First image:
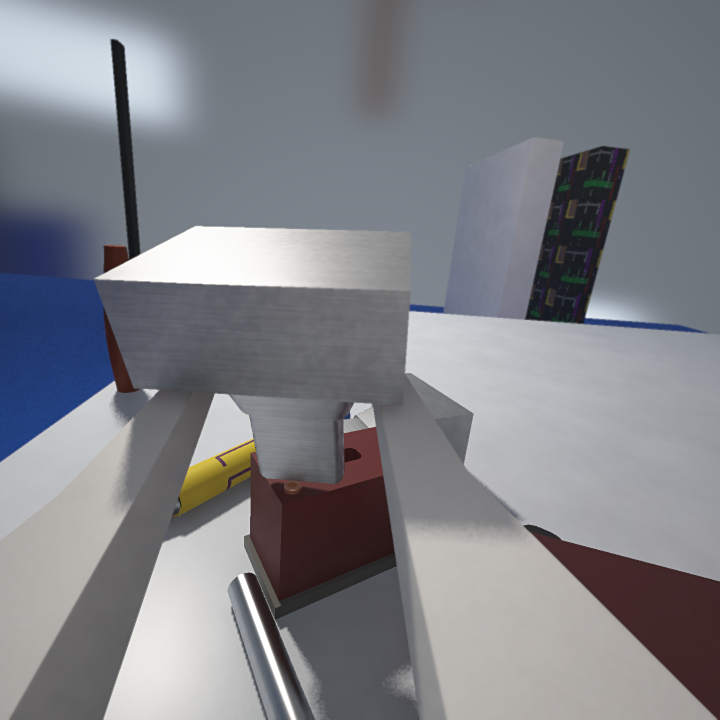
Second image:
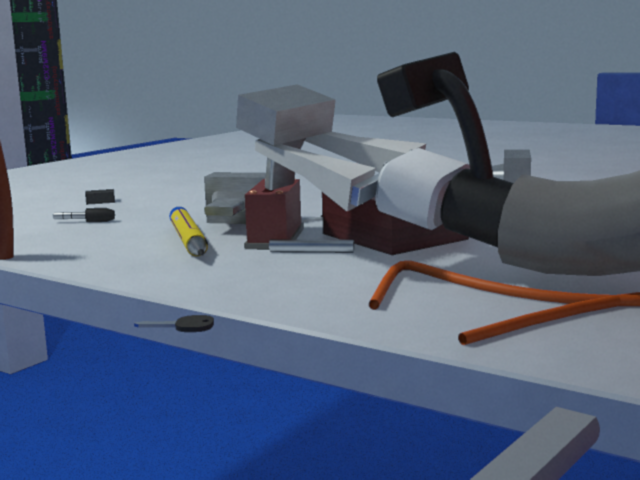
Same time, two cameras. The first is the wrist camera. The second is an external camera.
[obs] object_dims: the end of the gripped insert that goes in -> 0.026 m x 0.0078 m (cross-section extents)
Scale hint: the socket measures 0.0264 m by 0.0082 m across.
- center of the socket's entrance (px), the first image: x=326, y=459
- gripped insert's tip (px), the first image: x=302, y=471
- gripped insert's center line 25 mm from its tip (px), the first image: x=295, y=408
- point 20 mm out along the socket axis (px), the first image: x=330, y=408
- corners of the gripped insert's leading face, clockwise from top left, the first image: x=267, y=460, x=343, y=466, x=340, y=484, x=260, y=477
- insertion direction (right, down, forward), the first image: [-0.09, 0.95, 0.31]
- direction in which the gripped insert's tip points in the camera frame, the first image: [0.00, 0.85, 0.52]
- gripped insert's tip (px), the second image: x=279, y=185
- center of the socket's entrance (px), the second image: x=269, y=189
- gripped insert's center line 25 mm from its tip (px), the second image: x=282, y=154
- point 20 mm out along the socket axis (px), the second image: x=268, y=163
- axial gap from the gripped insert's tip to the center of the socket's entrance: 5 mm
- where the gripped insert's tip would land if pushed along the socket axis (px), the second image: x=279, y=192
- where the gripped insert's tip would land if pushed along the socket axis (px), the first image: x=302, y=486

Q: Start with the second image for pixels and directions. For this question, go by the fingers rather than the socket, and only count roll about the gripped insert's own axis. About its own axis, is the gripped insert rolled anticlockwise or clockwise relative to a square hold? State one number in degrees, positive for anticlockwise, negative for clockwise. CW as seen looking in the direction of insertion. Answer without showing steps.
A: -11

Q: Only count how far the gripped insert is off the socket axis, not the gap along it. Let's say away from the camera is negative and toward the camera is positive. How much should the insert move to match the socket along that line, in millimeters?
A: -16 mm

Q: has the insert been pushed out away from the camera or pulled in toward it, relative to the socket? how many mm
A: pulled in toward the camera, 16 mm

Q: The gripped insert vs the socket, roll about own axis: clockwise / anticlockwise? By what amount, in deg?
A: clockwise, 37°

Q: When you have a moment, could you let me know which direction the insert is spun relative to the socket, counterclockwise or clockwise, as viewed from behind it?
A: Clockwise

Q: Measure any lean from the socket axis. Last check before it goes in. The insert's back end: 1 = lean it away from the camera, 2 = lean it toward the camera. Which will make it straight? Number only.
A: 1

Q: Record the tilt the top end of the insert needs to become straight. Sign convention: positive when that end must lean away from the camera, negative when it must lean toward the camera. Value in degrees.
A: 13°

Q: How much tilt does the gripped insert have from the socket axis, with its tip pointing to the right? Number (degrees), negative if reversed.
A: -7

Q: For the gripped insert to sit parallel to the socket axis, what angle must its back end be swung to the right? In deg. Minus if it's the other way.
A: -7

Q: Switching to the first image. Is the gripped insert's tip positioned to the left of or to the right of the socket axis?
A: left
